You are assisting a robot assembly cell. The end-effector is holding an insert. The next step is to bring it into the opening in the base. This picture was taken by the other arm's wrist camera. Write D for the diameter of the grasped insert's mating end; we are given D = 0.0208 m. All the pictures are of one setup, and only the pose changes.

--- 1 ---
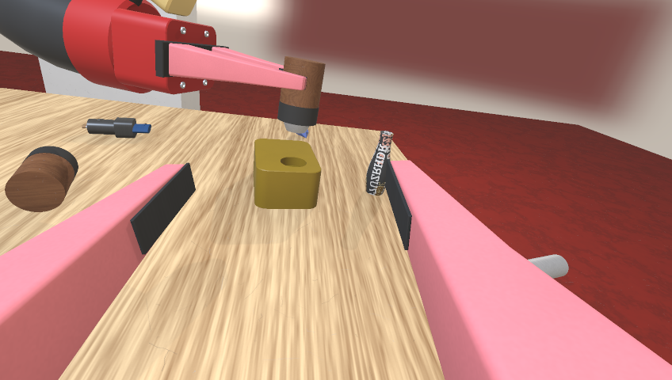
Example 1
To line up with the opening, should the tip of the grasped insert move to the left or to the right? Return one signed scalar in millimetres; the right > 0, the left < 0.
0.7
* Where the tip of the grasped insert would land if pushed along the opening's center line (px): (292, 162)

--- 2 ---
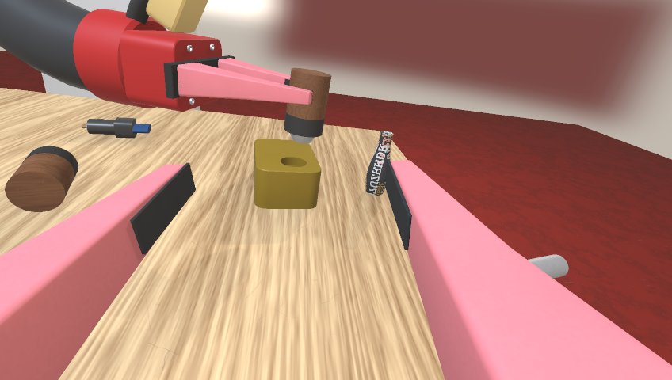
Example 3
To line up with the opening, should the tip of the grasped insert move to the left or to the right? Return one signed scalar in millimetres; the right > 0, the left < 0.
-5.1
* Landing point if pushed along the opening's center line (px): (299, 163)

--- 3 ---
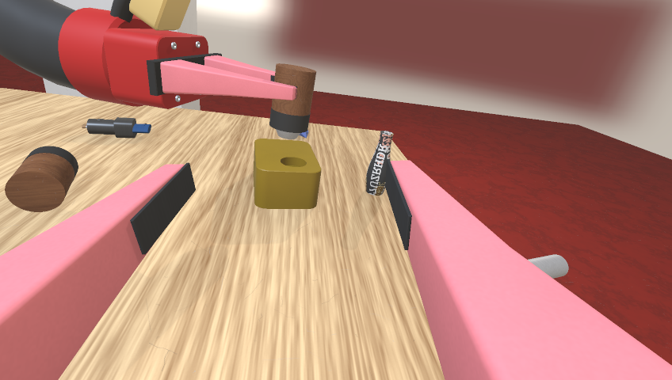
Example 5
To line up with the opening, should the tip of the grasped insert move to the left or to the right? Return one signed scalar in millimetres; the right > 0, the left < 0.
7.1
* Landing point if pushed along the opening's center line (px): (285, 160)

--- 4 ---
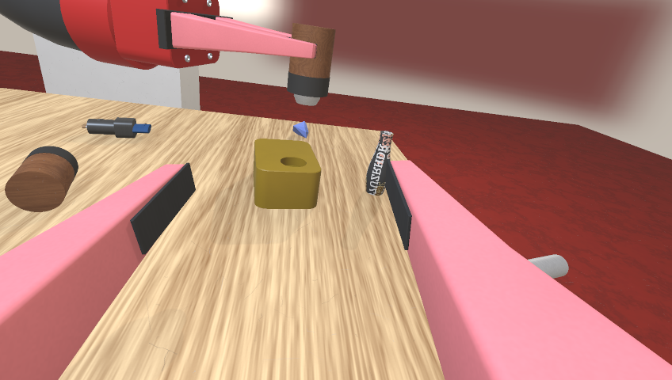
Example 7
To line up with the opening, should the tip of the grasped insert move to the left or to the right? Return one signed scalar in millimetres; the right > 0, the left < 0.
-5.7
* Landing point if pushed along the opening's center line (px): (299, 164)

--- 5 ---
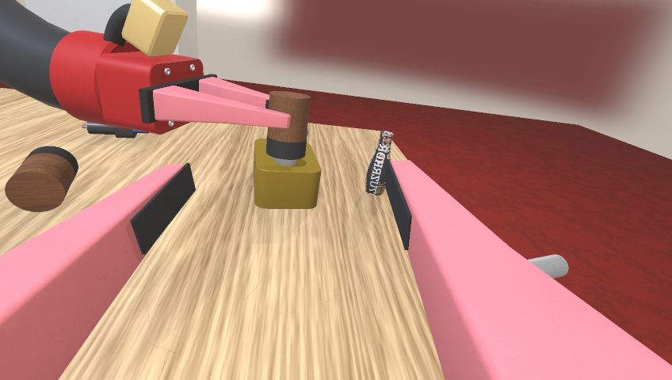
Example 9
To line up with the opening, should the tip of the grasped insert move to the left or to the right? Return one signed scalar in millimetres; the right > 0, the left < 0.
7.0
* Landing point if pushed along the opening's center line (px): (284, 166)

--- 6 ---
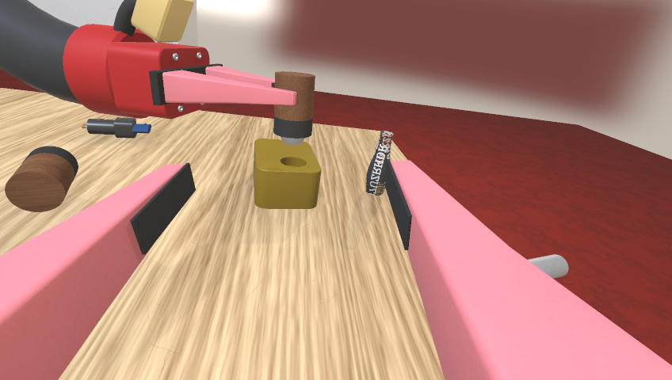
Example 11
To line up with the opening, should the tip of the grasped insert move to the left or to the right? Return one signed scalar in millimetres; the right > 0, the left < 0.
2.5
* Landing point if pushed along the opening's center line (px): (290, 161)

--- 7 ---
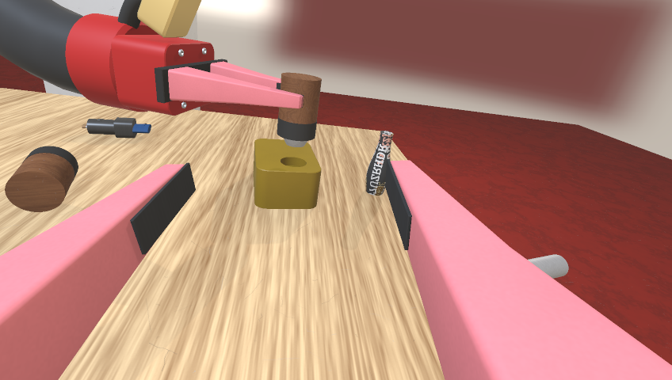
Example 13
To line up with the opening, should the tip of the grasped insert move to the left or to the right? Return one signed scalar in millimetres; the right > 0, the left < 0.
0.0
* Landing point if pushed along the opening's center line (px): (293, 161)

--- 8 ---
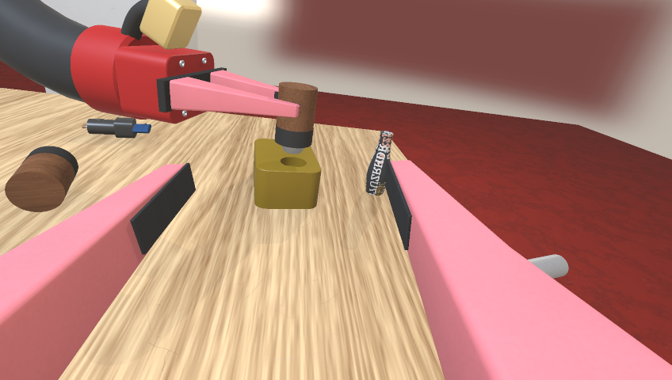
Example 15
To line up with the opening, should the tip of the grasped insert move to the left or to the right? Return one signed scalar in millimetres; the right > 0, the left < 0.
1.7
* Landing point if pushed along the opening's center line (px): (291, 159)
